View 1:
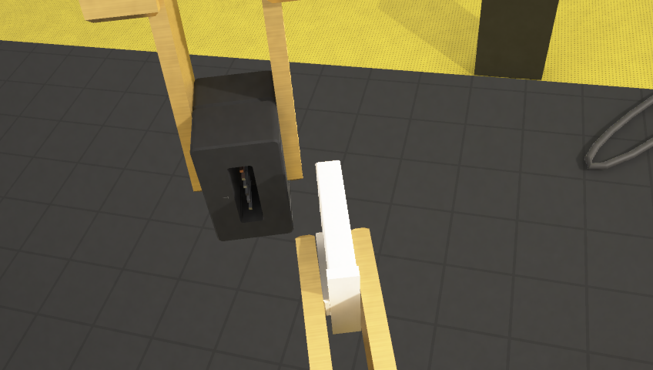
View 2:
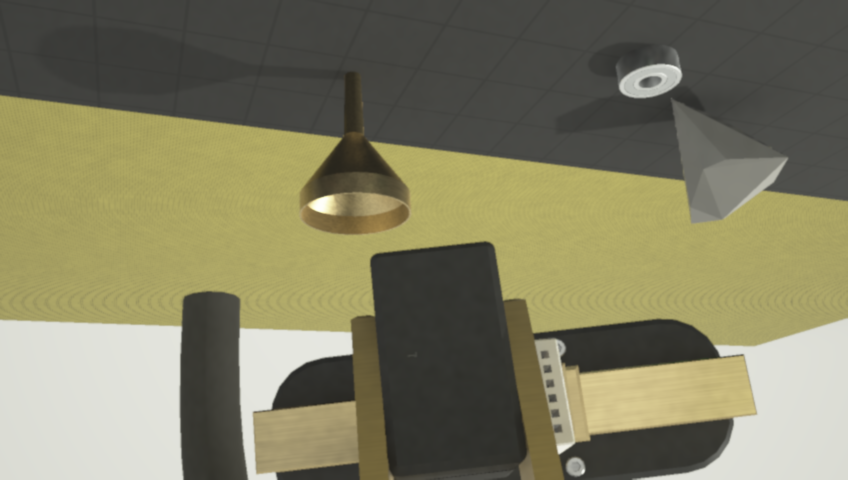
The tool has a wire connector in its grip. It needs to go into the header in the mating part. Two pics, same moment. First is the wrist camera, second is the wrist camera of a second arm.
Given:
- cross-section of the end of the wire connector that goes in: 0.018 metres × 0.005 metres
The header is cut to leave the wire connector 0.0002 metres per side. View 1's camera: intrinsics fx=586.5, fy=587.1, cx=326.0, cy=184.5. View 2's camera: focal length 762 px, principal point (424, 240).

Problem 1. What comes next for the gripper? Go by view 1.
Move the wire connector 18.0 mm left and 3.2 mm to the far side. Then guide it straight in.
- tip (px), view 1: (329, 189)
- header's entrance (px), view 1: (246, 195)
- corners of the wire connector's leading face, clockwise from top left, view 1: (315, 161), (339, 159), (342, 214), (320, 217)
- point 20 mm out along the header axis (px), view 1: (248, 272)
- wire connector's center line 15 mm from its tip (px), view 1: (337, 247)
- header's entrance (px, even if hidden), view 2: (442, 385)
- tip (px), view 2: (551, 390)
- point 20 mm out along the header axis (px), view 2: (441, 405)
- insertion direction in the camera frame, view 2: [-0.01, -0.37, -0.93]
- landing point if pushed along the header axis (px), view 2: (554, 387)
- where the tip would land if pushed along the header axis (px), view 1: (327, 178)
